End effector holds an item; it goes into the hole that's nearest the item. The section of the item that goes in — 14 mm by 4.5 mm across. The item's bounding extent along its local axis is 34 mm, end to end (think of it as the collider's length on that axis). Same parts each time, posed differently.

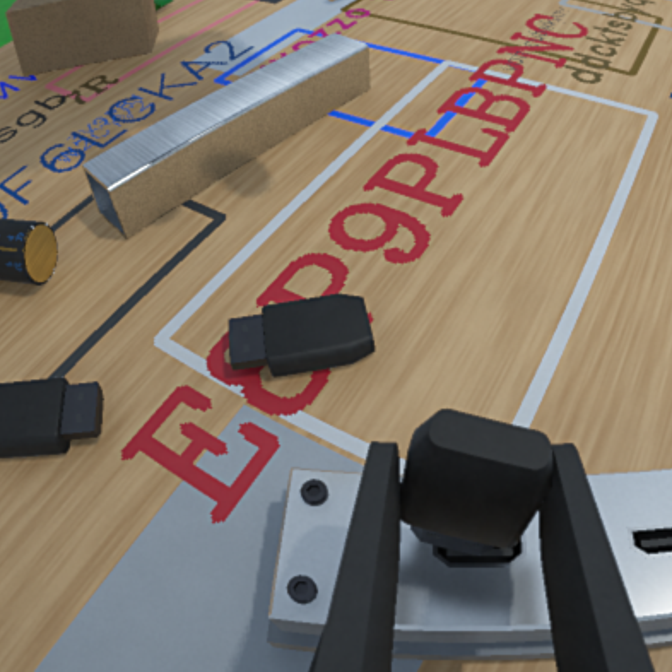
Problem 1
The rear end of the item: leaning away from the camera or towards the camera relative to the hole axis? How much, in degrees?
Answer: Away, 1°
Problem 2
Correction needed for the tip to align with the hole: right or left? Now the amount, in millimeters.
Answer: Right, 4.9 mm
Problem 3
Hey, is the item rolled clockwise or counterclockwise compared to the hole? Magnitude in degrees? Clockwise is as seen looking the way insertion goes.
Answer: Clockwise, 12°
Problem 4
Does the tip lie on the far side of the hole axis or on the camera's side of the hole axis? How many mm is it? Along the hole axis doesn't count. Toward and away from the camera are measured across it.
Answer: Far side, 0.7 mm
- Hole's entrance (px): (479, 550)

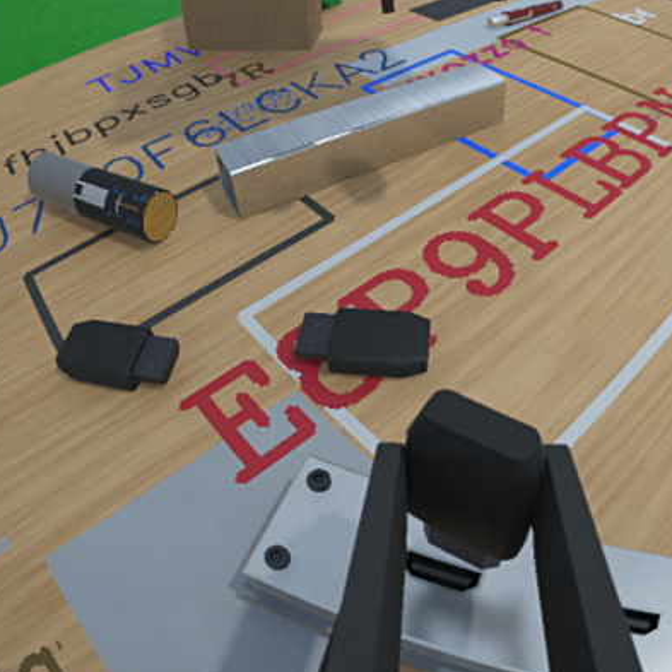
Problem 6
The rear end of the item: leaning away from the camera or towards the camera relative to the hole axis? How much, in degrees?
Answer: Away, 6°
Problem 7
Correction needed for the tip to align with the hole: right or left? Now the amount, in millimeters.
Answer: Left, 3.7 mm
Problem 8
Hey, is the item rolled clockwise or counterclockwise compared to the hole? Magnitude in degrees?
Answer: Clockwise, 11°
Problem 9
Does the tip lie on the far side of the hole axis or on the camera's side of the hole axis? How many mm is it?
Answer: Camera's side, 0.8 mm
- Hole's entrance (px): (440, 572)

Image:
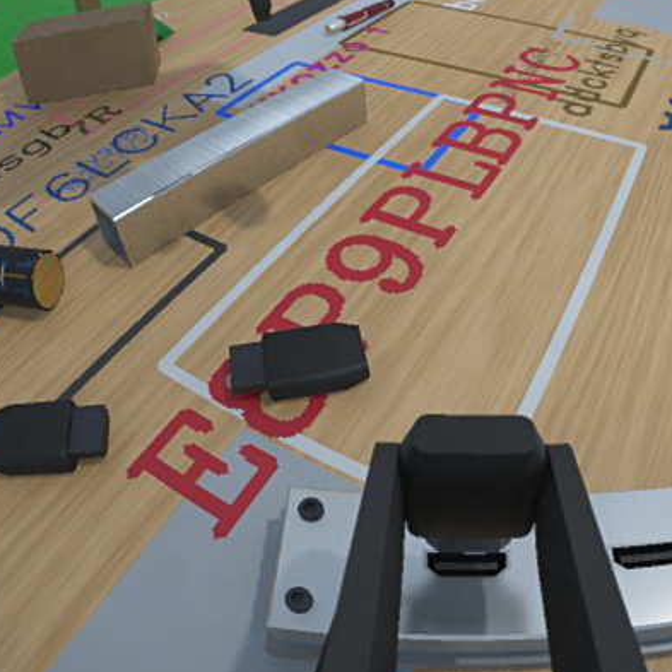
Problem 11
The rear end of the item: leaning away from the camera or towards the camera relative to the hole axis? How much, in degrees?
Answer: 0°
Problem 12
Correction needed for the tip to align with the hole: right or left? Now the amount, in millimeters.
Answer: 0.0 mm
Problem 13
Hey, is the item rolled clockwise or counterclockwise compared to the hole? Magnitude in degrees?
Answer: 0°
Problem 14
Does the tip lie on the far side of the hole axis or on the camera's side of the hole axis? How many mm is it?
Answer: 0.0 mm
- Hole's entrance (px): (466, 564)
